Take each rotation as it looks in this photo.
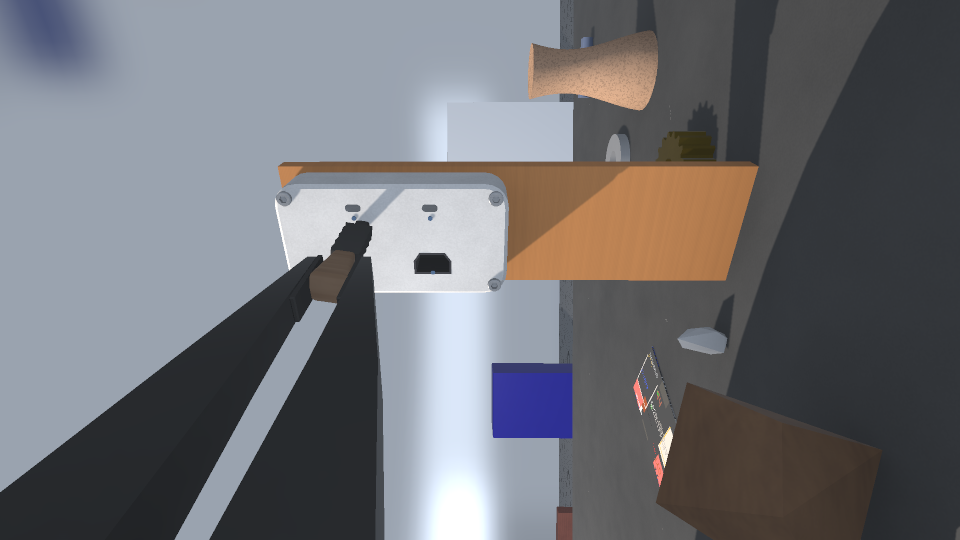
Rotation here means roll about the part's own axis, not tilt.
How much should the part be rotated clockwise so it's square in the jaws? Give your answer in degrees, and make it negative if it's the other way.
-10
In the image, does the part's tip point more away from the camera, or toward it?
Away
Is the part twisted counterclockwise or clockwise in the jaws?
Clockwise
